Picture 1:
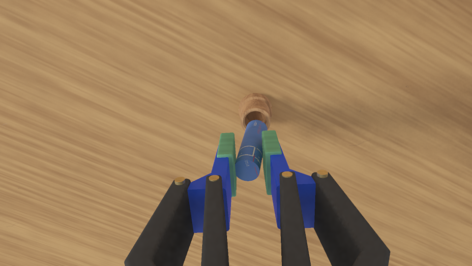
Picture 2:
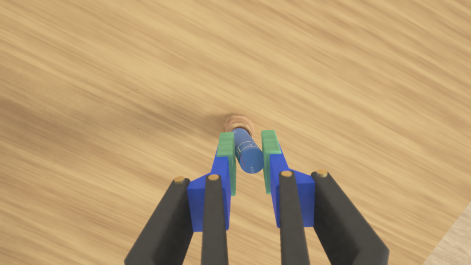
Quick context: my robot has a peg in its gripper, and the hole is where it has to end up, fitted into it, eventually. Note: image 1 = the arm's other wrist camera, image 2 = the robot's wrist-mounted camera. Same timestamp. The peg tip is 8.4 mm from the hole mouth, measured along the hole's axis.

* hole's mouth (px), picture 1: (255, 121)
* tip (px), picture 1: (256, 129)
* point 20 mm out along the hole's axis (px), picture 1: (255, 135)
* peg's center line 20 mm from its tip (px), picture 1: (253, 144)
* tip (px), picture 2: (238, 138)
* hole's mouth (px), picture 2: (239, 137)
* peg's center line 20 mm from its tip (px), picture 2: (243, 146)
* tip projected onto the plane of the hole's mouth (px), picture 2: (238, 135)
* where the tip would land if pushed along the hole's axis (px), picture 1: (256, 123)

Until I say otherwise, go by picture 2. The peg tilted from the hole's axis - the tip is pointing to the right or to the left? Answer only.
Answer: left

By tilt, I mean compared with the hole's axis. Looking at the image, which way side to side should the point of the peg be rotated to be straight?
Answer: Right

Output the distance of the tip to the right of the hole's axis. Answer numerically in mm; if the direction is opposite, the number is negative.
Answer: -0.6

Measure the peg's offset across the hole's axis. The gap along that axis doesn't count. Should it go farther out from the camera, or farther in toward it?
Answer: Farther out from the camera, 1.6 mm.

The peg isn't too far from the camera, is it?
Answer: No, it isn't.

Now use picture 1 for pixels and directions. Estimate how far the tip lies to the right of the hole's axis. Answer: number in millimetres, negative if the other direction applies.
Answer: 0.7

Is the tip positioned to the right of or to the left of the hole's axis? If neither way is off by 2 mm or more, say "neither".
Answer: neither
